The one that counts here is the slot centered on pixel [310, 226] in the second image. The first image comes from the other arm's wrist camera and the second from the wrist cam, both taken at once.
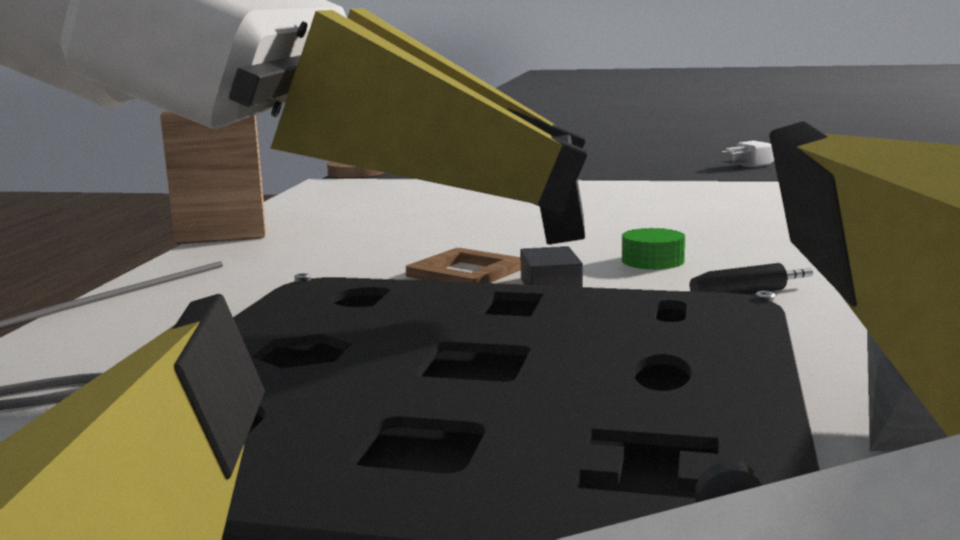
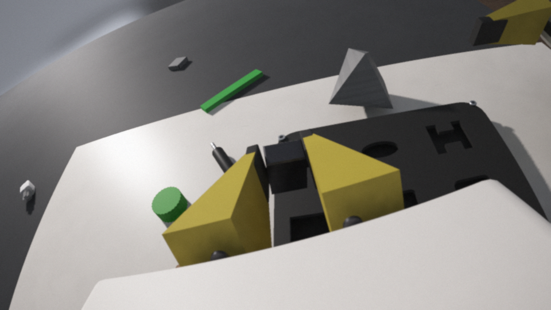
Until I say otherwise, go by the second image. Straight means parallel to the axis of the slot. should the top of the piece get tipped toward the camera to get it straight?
no
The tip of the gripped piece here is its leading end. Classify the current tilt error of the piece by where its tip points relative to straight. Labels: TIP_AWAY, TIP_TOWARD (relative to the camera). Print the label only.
TIP_AWAY
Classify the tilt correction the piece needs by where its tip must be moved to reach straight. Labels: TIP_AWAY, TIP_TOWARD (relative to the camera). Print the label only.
TIP_TOWARD
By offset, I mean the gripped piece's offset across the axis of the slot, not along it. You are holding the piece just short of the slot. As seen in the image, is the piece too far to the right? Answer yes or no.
No
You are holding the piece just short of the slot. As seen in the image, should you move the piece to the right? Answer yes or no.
Yes
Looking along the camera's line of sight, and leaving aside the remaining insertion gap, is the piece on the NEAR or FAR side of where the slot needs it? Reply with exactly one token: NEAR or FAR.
FAR
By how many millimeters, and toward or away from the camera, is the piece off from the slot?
17.8 mm away from the camera.
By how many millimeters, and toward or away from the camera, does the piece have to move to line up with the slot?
17.8 mm toward the camera.
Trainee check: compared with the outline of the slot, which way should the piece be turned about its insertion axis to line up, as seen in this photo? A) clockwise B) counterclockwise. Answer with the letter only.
A
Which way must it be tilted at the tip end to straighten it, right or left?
right
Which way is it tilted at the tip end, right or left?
left
